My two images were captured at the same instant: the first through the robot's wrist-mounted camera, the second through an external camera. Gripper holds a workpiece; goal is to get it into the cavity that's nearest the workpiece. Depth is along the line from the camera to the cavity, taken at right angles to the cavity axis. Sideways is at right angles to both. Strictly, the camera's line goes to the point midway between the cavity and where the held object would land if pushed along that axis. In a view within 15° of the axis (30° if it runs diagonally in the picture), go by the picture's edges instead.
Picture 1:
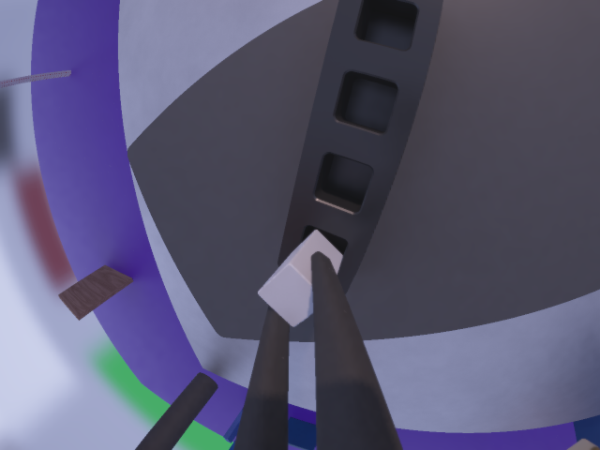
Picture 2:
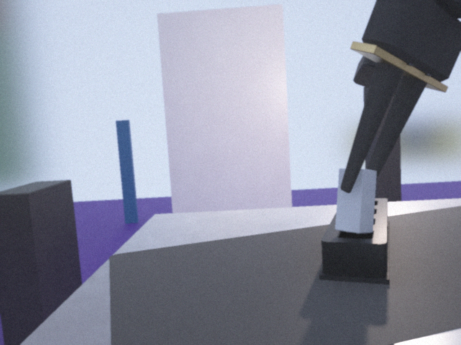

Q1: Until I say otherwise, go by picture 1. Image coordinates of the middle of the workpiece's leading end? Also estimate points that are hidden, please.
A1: (317, 254)
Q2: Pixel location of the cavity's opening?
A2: (320, 251)
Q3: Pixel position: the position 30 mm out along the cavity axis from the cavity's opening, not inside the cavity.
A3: (303, 278)
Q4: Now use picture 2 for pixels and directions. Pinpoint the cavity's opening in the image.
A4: (355, 233)
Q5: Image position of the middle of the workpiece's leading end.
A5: (353, 231)
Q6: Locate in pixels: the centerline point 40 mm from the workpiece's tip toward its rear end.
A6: (356, 185)
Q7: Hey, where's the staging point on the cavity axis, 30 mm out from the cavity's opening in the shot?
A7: (354, 199)
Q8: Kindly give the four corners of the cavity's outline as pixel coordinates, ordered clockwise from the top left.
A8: (341, 229), (373, 230), (371, 238), (337, 237)
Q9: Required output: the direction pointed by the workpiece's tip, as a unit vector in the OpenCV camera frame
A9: [-0.07, 1.00, -0.03]
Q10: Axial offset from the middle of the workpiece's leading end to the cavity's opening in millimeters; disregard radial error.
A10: 2.5 mm
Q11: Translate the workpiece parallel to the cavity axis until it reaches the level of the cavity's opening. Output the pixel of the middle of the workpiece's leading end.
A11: (354, 234)
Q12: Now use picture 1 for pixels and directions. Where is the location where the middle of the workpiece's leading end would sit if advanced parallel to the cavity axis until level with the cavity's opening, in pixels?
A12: (318, 252)
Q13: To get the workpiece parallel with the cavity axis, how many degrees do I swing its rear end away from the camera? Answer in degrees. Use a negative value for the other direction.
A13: 11
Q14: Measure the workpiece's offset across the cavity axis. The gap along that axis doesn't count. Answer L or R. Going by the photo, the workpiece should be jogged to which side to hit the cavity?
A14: R
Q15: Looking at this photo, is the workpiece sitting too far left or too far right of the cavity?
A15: It's sitting too far left.
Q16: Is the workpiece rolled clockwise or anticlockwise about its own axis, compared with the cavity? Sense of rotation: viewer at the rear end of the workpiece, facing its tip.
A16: clockwise
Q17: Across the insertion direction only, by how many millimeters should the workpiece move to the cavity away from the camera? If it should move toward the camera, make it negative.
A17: -1.8 mm
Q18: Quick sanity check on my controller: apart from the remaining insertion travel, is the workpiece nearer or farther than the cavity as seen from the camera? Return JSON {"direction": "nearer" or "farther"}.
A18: {"direction": "farther"}
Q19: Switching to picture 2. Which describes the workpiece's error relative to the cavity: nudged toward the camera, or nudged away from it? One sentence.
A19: It's nudged toward the camera.
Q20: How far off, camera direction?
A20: 1.4 mm too close to the camera.
